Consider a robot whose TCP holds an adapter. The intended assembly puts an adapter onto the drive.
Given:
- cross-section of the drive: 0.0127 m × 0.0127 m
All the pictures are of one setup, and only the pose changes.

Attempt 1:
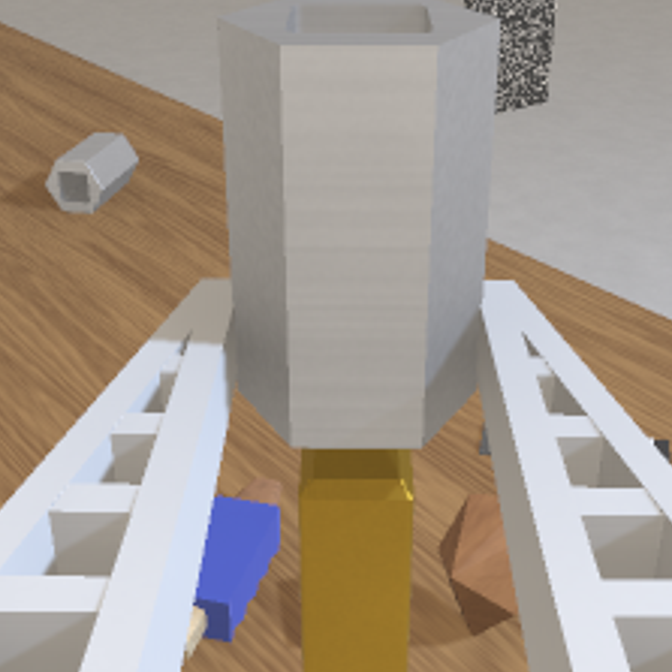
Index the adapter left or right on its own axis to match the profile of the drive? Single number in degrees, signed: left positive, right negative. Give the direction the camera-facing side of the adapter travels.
0
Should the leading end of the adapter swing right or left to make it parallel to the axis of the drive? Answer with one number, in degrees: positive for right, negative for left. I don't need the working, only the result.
0
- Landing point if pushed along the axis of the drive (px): (356, 454)

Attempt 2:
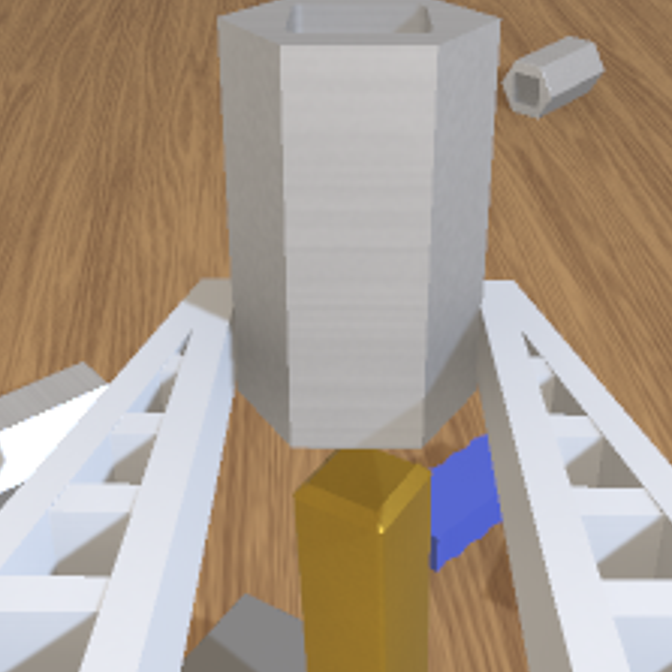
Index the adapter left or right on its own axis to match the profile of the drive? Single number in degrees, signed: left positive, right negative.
32
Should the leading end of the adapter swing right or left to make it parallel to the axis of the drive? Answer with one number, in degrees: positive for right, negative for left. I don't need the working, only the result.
2
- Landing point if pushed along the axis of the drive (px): (359, 492)

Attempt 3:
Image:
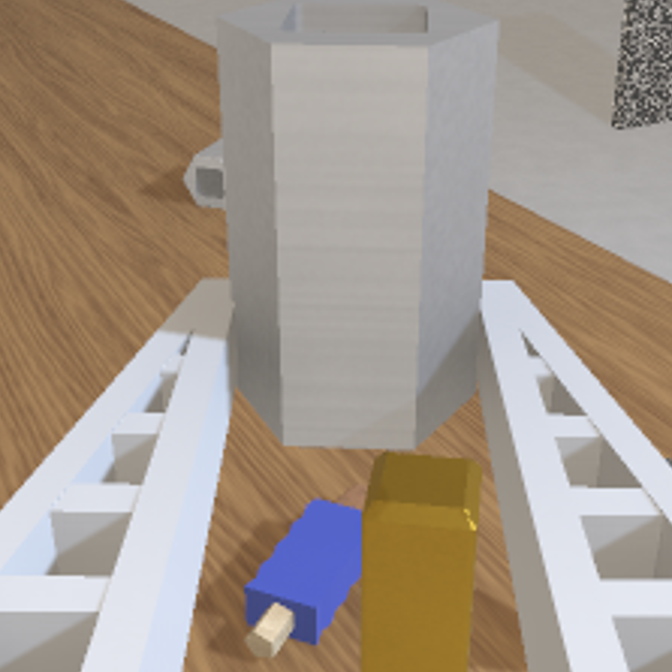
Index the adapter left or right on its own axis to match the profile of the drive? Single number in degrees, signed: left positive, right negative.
5
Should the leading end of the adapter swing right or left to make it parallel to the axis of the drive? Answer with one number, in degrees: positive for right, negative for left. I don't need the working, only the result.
0
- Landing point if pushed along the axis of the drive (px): (354, 468)

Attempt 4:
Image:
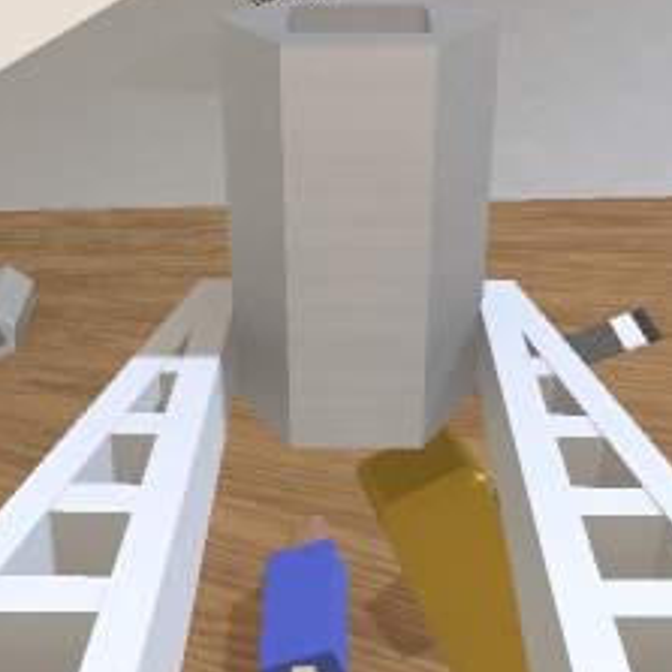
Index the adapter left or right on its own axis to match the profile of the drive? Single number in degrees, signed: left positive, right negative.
-15
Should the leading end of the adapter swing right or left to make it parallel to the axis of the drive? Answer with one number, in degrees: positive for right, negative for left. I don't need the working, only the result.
21
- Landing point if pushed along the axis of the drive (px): (389, 463)

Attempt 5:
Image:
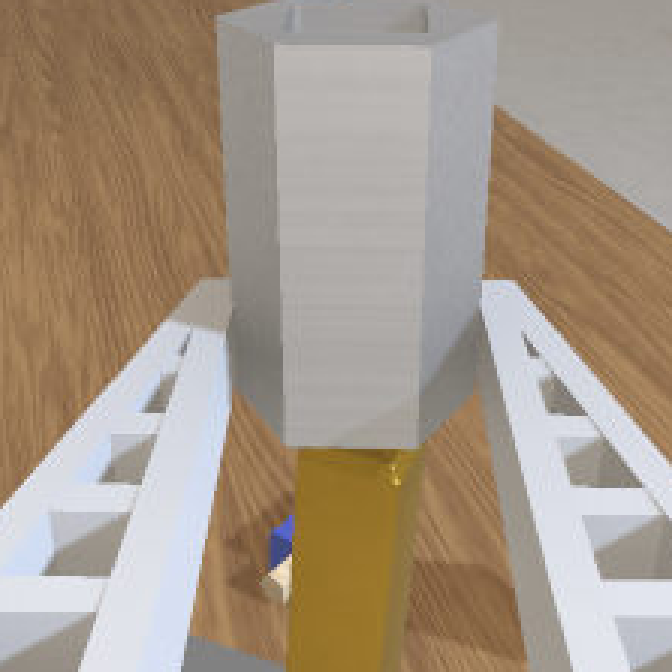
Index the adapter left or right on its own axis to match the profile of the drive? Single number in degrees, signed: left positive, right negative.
18
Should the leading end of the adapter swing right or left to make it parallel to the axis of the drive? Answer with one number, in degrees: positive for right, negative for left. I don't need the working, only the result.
-4
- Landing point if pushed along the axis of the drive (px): (349, 459)

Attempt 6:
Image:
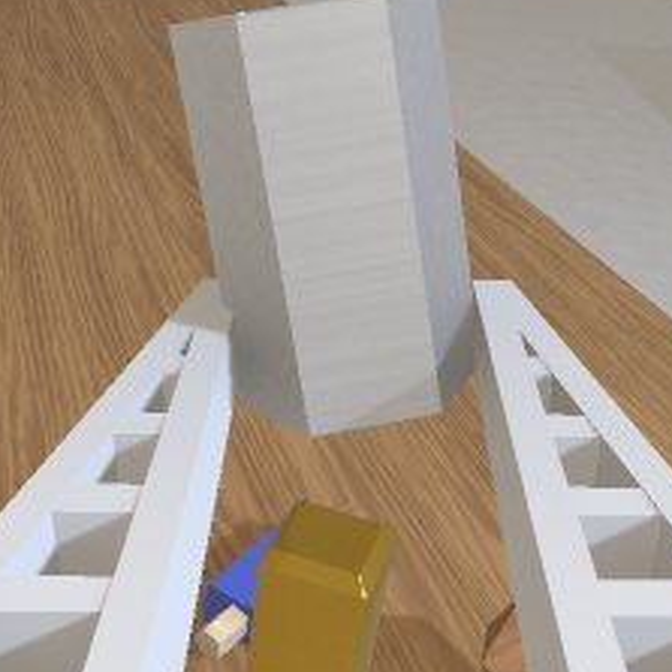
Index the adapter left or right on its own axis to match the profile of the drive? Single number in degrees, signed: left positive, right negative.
24
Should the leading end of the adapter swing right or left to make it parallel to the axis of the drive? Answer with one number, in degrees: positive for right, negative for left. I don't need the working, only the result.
-17
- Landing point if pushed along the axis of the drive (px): (342, 515)

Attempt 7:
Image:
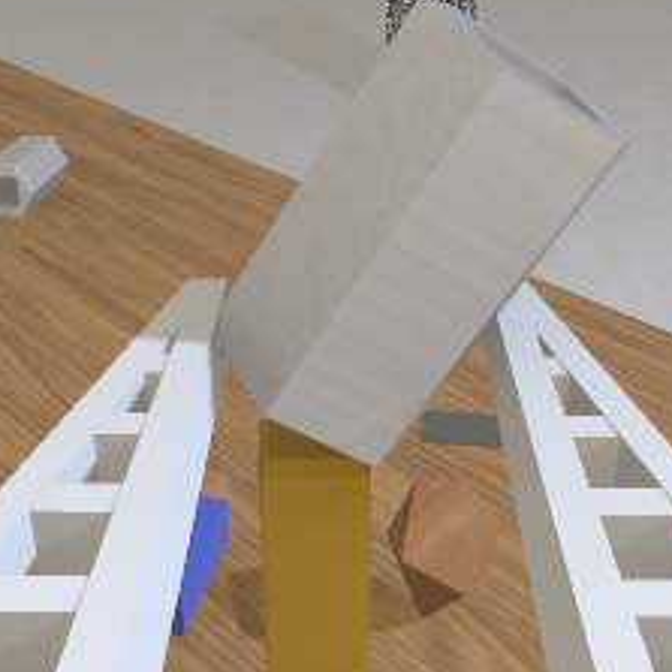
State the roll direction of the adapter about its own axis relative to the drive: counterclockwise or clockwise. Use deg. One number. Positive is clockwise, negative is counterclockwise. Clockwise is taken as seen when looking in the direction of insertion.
-3
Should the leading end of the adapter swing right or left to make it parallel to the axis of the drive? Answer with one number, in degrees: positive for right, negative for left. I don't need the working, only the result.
32
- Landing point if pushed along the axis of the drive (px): (312, 452)

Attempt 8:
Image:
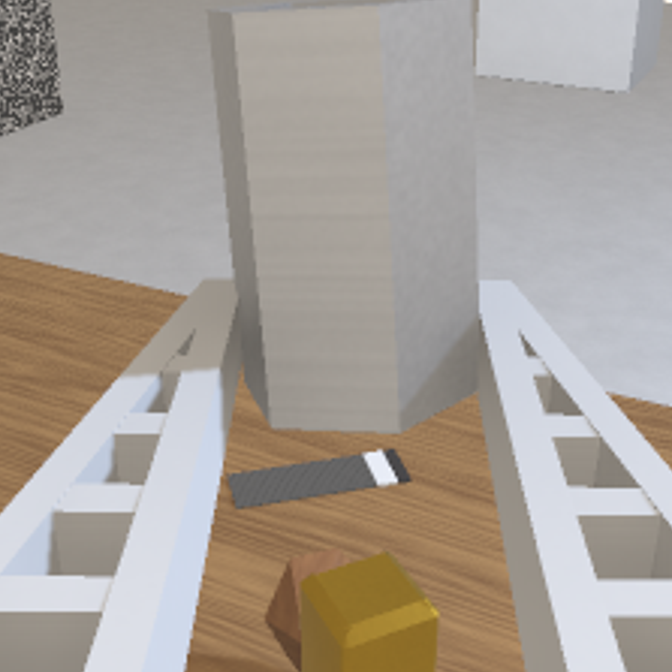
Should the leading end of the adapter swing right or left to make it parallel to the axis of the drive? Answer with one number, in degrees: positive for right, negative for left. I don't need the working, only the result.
-4
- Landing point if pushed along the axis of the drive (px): (358, 572)
